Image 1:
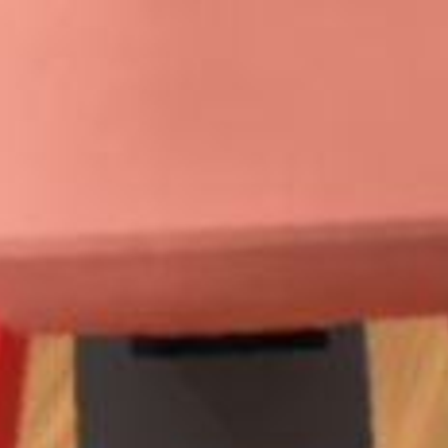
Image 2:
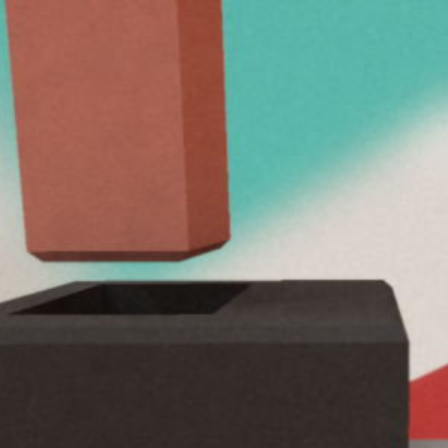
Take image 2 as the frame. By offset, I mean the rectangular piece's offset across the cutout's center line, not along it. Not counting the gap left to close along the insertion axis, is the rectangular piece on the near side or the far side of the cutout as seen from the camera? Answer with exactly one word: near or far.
far

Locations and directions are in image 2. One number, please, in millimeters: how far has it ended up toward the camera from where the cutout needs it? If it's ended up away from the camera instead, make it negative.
-2.0 mm
